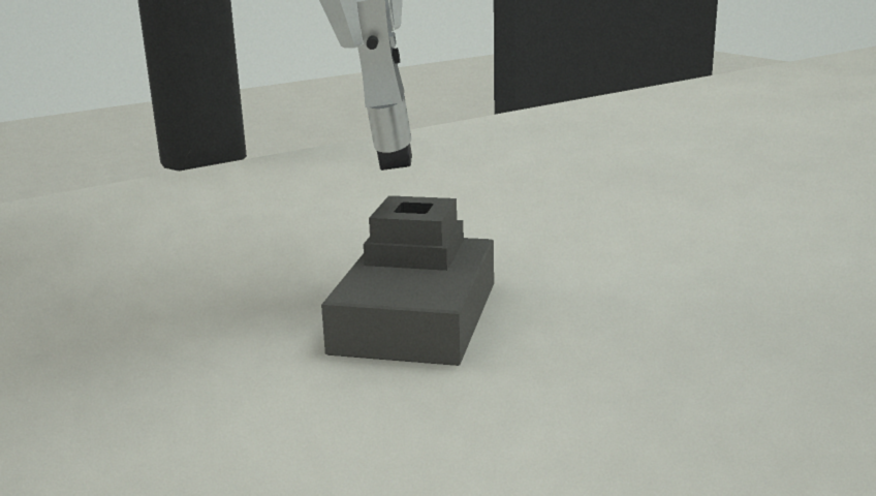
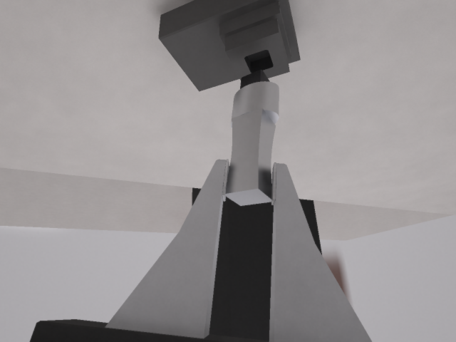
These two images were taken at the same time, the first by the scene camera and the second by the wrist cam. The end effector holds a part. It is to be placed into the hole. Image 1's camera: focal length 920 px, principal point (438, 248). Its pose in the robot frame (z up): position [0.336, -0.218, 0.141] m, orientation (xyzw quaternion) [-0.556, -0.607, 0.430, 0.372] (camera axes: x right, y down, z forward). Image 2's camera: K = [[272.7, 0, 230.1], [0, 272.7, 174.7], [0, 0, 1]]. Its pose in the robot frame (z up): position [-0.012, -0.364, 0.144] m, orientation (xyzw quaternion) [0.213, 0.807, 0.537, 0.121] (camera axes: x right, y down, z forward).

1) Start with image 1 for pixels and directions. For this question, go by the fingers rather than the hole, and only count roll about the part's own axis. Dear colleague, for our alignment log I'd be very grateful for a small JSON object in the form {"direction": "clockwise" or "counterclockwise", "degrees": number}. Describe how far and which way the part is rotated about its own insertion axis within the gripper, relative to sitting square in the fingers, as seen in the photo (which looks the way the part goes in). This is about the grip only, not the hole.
{"direction": "counterclockwise", "degrees": 31}
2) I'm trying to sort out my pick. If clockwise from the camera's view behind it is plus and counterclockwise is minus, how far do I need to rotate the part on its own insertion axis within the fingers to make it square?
31°
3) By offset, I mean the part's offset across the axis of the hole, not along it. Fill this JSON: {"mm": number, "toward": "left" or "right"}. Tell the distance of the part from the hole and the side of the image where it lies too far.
{"mm": 6, "toward": "left"}
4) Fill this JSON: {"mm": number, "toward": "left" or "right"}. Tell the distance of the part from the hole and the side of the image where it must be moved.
{"mm": 6, "toward": "right"}
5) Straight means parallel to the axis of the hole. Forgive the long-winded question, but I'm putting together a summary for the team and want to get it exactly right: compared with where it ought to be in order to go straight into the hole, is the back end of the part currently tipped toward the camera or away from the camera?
Toward
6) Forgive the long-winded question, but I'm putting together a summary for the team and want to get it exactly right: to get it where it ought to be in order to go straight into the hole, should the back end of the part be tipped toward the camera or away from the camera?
Away
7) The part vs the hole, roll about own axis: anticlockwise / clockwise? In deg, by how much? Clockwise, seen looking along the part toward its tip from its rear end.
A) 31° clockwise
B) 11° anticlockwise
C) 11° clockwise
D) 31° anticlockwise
B
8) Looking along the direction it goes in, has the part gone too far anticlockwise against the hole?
Yes
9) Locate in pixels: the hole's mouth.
(413, 207)
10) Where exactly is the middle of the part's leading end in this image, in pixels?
(396, 163)
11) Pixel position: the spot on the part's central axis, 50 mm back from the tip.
(372, 23)
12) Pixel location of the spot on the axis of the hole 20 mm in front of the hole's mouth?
(411, 154)
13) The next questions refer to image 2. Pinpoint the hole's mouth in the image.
(259, 62)
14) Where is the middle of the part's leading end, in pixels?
(256, 81)
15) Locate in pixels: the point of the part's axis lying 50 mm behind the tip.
(250, 176)
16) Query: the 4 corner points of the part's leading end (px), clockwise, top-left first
(241, 77), (261, 68), (271, 84), (252, 92)
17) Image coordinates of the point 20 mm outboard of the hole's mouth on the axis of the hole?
(262, 93)
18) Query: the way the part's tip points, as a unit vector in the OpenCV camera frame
[0.09, -0.89, 0.44]
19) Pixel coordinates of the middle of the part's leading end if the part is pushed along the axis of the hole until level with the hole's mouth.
(254, 54)
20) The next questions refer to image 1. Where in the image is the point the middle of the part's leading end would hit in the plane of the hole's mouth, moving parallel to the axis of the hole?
(398, 207)
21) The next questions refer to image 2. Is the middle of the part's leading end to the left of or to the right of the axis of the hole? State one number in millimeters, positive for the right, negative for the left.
-2
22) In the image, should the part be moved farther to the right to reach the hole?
Yes
